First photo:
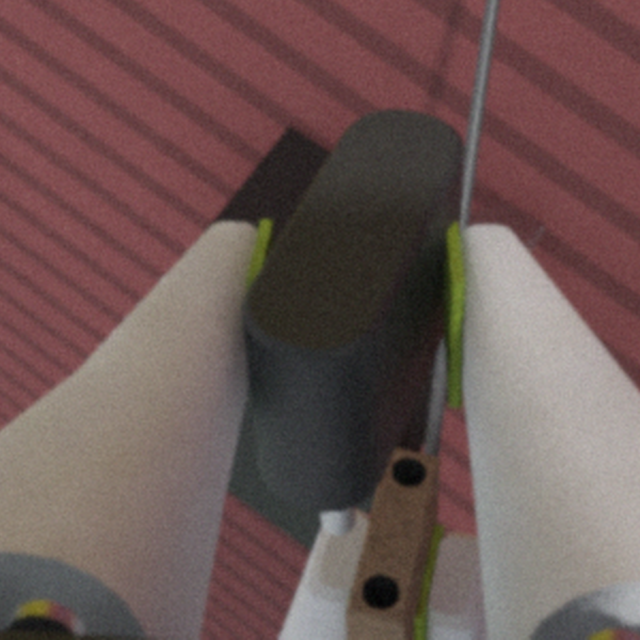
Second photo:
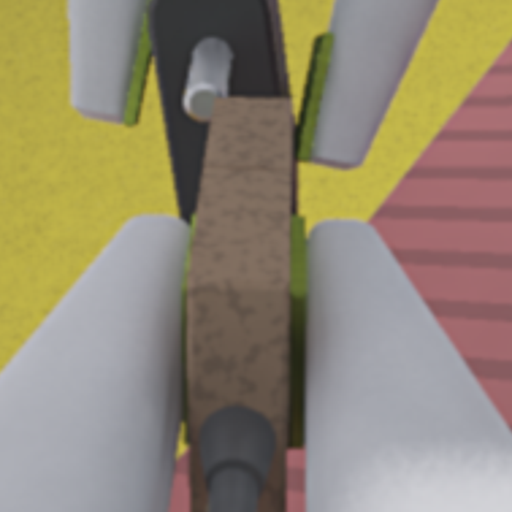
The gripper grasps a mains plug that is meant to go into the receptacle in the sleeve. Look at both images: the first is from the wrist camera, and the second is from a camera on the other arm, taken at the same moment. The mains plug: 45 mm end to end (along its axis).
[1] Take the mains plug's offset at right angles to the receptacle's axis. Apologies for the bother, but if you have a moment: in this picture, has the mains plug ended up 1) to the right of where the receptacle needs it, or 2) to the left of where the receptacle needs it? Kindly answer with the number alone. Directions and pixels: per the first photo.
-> 2
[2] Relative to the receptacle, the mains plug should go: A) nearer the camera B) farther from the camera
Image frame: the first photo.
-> A
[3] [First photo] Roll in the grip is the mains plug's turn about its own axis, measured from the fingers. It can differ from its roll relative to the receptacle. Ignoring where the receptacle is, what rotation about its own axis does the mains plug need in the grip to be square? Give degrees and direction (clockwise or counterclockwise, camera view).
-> 19° counterclockwise
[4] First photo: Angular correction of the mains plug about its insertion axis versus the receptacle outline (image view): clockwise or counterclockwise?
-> counterclockwise
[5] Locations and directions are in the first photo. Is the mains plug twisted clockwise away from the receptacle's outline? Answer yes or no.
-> Yes
